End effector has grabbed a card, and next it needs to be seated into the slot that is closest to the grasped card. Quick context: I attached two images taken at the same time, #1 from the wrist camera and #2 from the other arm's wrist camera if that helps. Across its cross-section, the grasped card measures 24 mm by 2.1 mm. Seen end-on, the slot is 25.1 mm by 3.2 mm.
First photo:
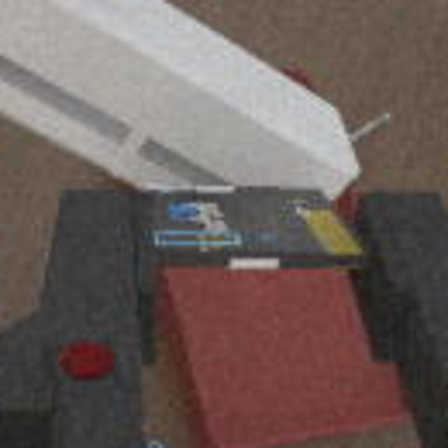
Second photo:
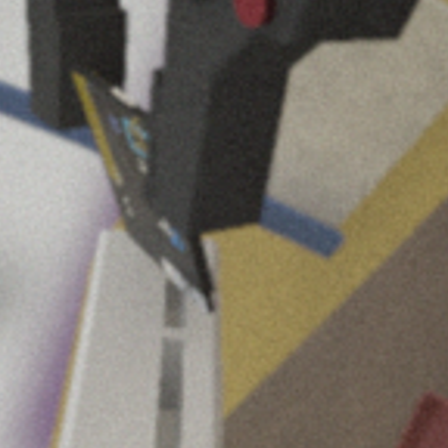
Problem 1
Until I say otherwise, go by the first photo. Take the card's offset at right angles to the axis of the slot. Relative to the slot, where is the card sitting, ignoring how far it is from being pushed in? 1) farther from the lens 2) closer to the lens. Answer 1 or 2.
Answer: 1

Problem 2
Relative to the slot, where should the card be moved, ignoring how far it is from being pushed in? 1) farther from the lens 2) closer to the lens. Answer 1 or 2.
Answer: 2

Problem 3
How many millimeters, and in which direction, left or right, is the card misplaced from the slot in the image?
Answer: 2 mm, right

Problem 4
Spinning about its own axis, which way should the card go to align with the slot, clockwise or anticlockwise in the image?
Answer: It should go clockwise.

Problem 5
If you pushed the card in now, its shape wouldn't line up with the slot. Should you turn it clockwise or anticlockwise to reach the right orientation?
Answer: Turn it clockwise.

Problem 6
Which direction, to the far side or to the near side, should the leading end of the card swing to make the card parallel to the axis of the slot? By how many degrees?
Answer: 21 deg to the near side
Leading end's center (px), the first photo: (233, 193)
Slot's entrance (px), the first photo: (216, 187)
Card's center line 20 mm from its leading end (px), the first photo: (250, 230)
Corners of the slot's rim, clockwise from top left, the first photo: (148, 136), (293, 218), (279, 234), (135, 153)
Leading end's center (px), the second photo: (171, 270)
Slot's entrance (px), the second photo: (176, 282)
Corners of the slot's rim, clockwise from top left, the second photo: (168, 242), (187, 244), (185, 329), (162, 327)
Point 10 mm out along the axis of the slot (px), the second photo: (182, 224)
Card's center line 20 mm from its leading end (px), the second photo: (140, 167)
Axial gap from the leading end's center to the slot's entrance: 1 mm
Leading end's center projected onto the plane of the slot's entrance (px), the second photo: (171, 274)
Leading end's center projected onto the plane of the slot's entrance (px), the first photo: (232, 189)

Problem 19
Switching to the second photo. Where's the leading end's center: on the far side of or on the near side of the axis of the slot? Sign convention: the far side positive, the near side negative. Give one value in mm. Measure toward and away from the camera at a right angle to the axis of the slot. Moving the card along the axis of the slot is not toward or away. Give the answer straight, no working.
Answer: 2

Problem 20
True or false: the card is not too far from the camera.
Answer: False

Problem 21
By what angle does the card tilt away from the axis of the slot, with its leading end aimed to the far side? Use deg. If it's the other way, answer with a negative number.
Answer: 14

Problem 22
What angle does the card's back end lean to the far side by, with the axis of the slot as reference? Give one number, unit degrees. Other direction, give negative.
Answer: -14
